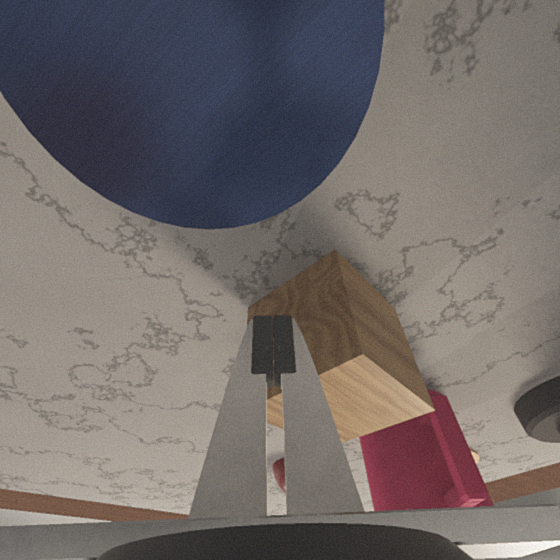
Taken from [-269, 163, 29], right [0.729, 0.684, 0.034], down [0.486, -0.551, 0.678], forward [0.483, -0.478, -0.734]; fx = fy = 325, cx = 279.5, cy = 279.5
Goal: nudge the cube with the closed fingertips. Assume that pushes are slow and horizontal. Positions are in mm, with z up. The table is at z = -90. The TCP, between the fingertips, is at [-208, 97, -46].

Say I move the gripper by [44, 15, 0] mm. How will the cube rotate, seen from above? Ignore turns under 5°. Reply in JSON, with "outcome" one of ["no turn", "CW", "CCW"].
{"outcome": "CW"}

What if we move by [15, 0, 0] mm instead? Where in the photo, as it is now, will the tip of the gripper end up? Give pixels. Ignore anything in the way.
[301, 339]

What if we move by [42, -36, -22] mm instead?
[284, 358]

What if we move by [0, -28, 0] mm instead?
[224, 357]

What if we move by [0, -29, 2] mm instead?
[223, 363]

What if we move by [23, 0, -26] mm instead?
[309, 299]

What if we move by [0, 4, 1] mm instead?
[280, 319]

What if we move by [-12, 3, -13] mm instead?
[252, 277]
